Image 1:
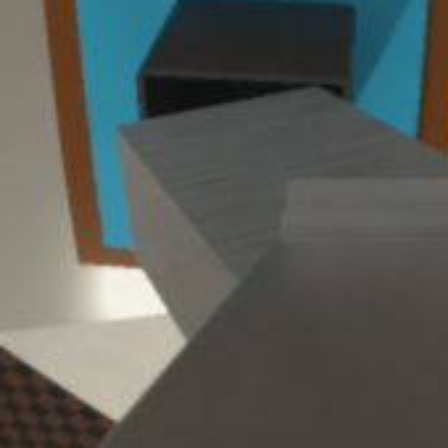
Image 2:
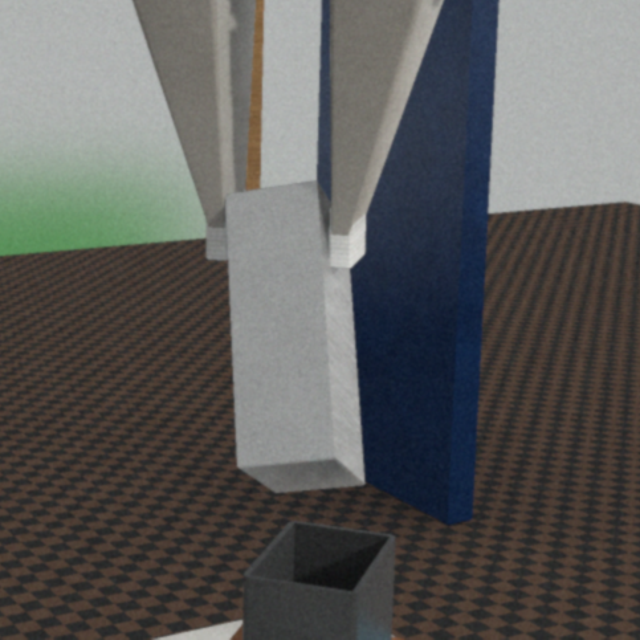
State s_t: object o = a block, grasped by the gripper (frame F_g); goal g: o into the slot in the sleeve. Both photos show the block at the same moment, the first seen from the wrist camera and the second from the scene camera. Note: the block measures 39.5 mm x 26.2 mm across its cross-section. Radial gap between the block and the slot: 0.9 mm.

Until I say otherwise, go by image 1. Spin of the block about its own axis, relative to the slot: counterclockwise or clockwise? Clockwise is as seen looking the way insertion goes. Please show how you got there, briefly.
Across its tip, its midline runs from (126, 193) to (319, 150)
Matched to the slot, that would run from (126, 187) to (320, 156)
So it's rolled about 4° counterclockwise
=> counterclockwise
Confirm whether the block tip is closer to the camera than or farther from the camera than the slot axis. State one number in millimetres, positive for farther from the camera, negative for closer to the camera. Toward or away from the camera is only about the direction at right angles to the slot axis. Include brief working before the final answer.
Image 1: tip at (226, 171), slot at (243, 139)
Image 2: tip at (303, 476), slot at (322, 555)
Let g be the gap along the axis, d the offset away from image 1's camera, and s the offset to the right in image 1
s ≈ -1.6 mm
In image 1 it looks 6.6 mm out along the axis: 0.52 g + 0.85 d + 0.01 s = 6.6
In image 2 it looks 20.7 mm out along the axis: 0.93 g - 0.18 d + 0.33 s = 20.7
Solving: g = 21.8 mm, d = -5.5 mm
=> -5.5
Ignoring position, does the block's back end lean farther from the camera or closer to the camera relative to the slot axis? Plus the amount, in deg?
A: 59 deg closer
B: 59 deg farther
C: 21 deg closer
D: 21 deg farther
C
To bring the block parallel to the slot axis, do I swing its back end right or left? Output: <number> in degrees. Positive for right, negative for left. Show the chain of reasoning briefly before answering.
Tip at (226, 171)
20 mm back along its center line: (264, 207)
If it were straight, that would be at (209, 235)
The difference has a component of 46.7 px right
At about 5.95 px/mm, that's 46.7 / 5.95 = 7.8 mm
Its back end leans asin(7.8 / 20) = 23° that way, so its tip points left
=> -23
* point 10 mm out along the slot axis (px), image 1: (236, 164)
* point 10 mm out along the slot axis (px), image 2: (323, 520)
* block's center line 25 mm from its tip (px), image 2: (298, 387)
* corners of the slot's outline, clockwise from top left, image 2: (294, 522), (390, 536), (352, 591), (249, 575)
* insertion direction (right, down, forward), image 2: [-0.01, 0.98, 0.21]
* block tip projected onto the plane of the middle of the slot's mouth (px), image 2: (301, 552)
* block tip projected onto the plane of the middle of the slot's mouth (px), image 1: (241, 115)
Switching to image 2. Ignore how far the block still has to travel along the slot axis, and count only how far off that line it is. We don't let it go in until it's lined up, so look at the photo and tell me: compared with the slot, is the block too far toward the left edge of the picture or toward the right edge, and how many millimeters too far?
Toward the left edge, 5.7 mm
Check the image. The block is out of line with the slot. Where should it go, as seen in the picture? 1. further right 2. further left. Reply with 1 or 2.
1
